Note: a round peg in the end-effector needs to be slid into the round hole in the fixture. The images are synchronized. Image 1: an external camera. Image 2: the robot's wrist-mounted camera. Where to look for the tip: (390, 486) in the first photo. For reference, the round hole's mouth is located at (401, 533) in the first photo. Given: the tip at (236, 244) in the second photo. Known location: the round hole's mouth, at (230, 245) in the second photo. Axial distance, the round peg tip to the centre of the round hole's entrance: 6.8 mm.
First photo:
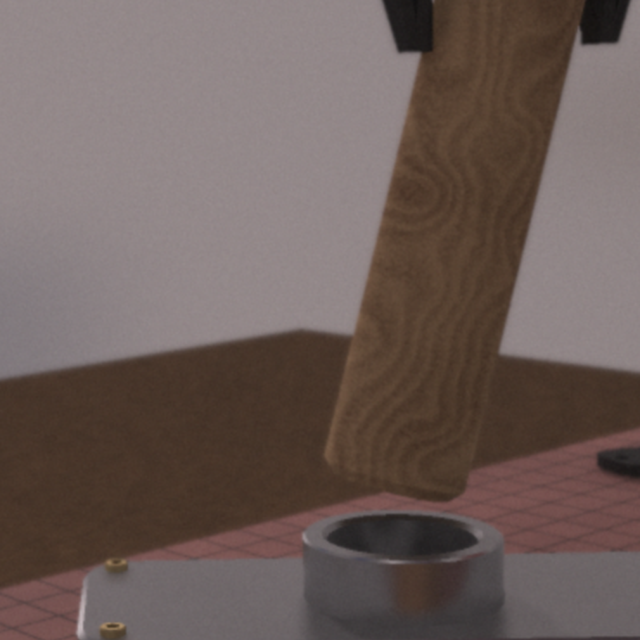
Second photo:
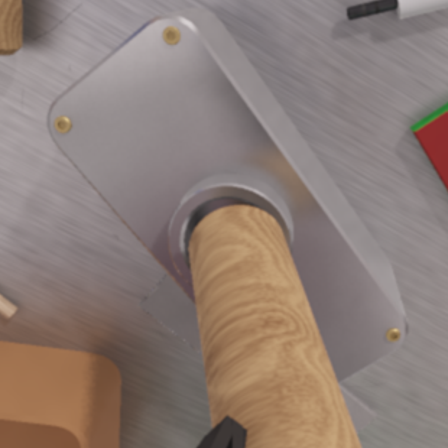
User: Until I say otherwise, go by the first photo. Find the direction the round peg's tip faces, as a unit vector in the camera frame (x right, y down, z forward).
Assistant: [-0.22, 0.97, 0.05]

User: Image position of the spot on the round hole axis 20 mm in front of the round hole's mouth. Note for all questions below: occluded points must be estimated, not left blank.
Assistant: (399, 407)

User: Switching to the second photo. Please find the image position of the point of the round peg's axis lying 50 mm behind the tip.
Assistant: (272, 389)

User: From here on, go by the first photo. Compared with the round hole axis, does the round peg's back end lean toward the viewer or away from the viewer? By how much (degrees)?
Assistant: Away, 6.4°

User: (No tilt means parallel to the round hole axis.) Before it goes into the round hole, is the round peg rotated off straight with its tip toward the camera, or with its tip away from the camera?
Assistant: It's rotated with its tip toward the camera.

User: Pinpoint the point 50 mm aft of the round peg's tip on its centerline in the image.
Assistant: (465, 176)

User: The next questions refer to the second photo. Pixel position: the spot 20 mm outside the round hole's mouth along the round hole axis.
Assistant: (220, 278)

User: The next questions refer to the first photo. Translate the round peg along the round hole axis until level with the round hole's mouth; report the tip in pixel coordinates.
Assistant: (391, 528)

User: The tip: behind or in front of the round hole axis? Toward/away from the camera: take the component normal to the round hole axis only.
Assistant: Behind

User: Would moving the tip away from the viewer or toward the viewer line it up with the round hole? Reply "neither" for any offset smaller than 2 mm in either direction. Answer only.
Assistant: Toward

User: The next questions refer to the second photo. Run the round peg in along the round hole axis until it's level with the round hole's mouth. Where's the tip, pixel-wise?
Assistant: (238, 234)
